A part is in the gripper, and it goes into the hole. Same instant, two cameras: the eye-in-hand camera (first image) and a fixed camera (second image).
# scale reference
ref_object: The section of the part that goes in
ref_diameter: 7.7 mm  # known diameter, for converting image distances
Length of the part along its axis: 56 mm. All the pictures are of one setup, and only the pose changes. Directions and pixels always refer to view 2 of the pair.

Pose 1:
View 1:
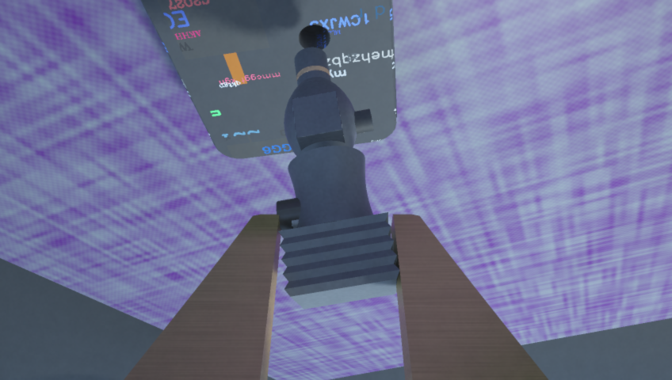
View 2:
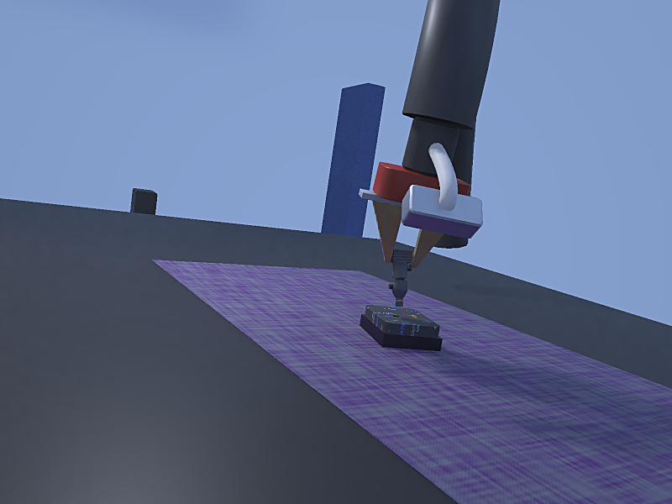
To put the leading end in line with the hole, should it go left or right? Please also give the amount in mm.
Left, 1.8 mm
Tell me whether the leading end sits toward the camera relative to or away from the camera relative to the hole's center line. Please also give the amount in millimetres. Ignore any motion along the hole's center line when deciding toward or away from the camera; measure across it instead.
Toward, 2.1 mm
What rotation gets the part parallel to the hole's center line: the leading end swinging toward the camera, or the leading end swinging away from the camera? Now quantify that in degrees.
Away, 11°

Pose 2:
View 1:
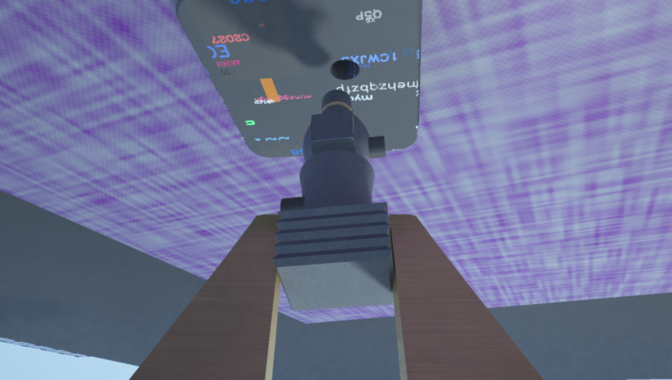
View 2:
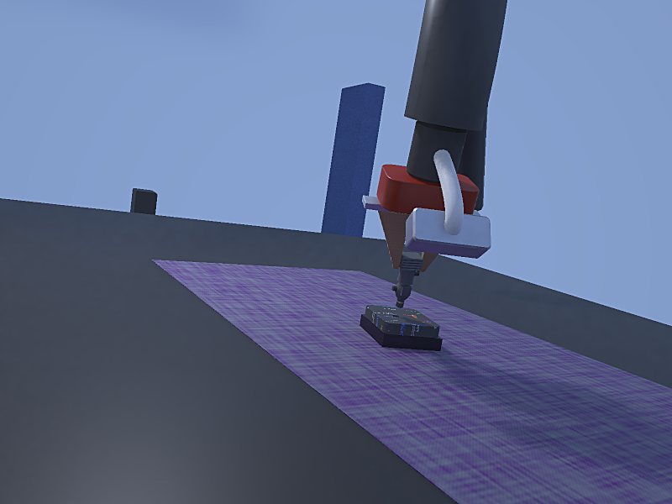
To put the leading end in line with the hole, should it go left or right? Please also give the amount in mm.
Left, 1.8 mm
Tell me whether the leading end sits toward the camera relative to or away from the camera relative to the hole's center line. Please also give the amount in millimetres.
Away, 0.8 mm
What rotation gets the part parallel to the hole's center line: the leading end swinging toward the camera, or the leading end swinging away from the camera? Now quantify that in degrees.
Toward, 16°

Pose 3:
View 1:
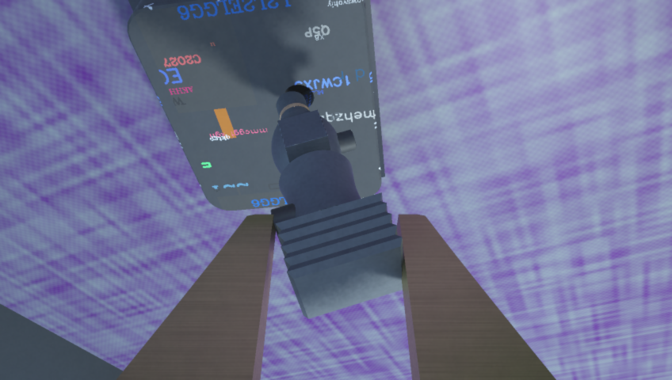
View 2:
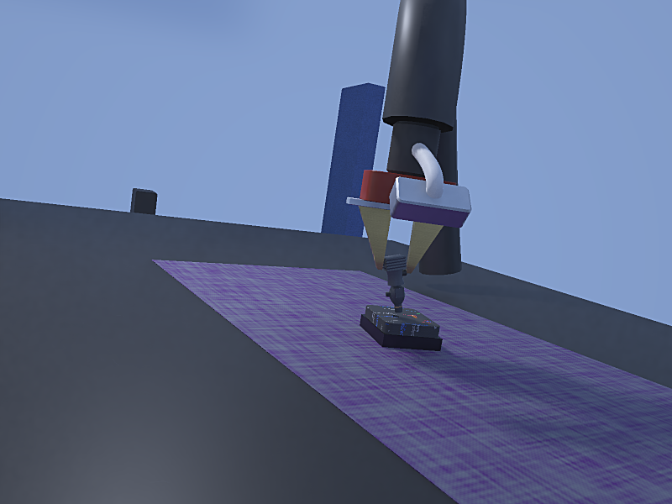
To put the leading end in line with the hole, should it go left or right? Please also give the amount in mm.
Left, 2.1 mm
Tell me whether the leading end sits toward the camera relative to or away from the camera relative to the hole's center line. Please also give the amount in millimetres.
Toward, 1.1 mm
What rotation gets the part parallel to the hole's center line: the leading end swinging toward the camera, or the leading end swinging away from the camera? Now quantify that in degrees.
Toward, 3°
